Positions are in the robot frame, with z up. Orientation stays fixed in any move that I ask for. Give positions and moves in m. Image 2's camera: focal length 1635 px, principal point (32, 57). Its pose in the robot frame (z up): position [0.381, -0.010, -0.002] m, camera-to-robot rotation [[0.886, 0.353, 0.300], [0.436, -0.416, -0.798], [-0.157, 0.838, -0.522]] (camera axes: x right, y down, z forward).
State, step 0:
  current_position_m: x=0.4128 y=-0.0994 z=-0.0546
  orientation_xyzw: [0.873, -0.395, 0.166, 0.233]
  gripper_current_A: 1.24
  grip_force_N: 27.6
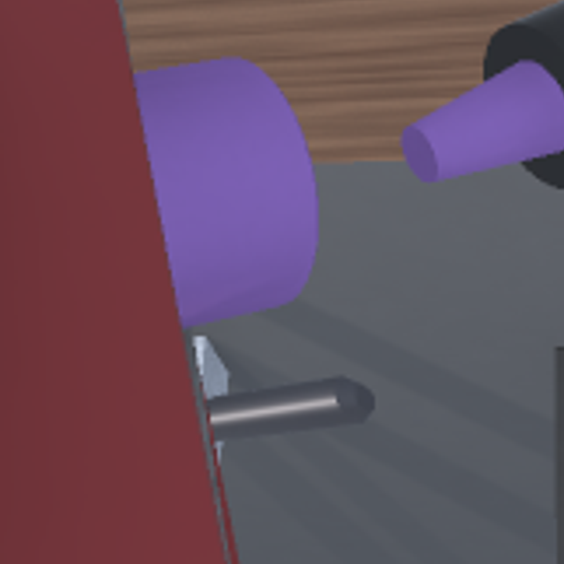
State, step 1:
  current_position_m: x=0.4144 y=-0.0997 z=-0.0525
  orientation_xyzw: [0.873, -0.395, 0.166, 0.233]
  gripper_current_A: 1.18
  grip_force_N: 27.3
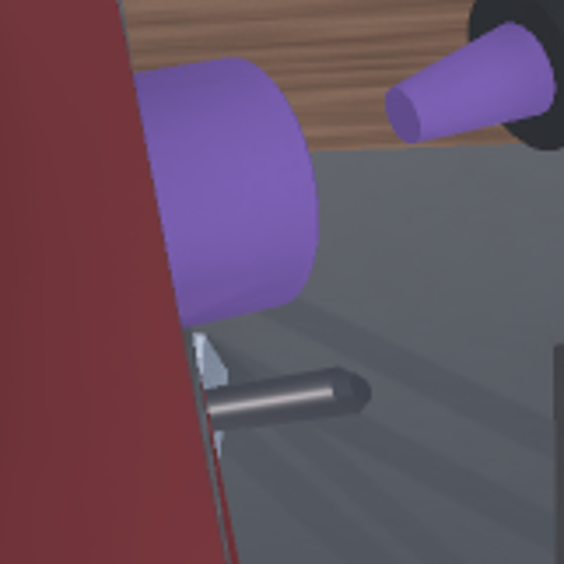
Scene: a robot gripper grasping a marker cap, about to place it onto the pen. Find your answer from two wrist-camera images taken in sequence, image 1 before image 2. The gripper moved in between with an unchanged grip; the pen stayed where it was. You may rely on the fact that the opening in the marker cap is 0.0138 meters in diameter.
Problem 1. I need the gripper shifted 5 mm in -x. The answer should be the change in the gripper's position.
x=-0.0050 y=0.0000 z=0.0000

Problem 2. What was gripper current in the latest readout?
1.18 A
